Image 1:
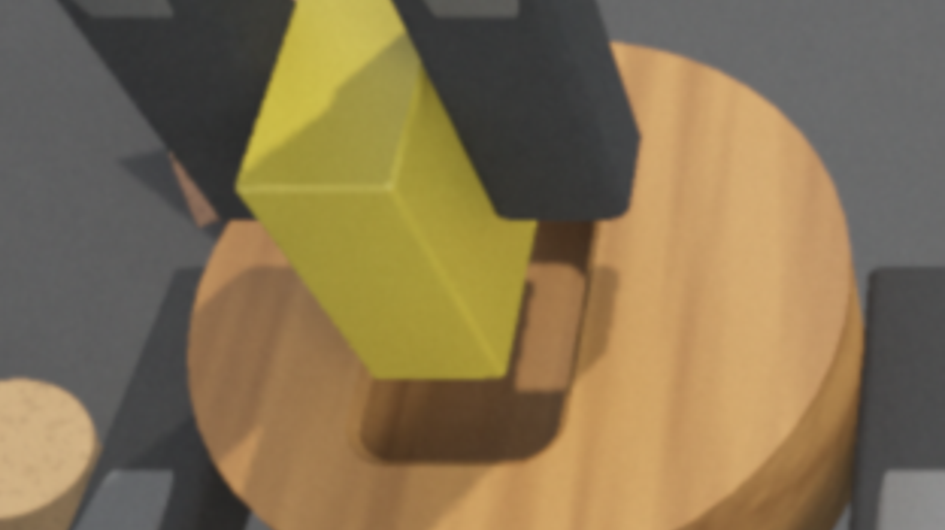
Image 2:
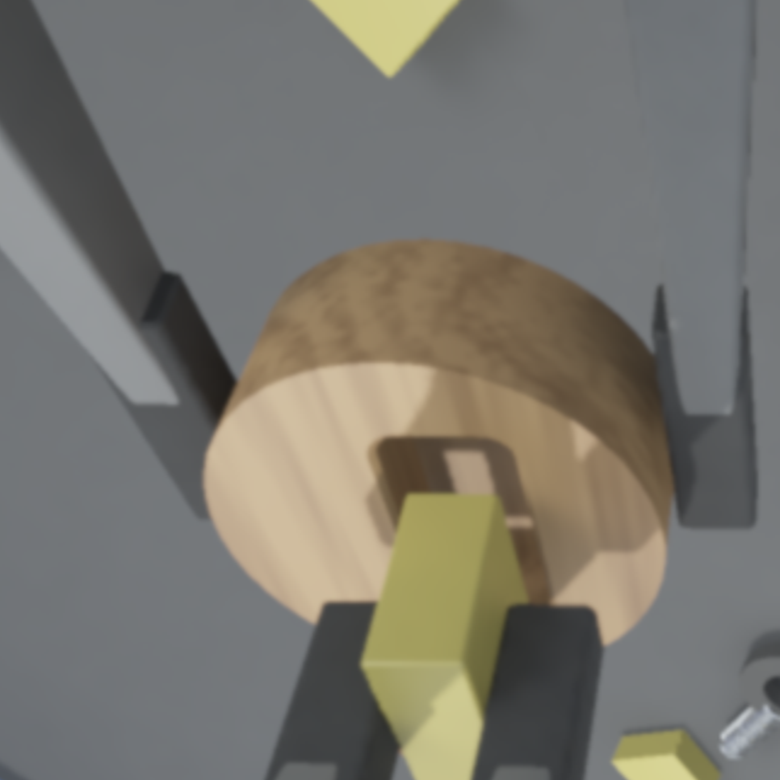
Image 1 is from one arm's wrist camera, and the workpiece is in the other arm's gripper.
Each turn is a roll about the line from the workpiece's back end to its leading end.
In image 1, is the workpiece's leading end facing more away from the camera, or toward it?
Away
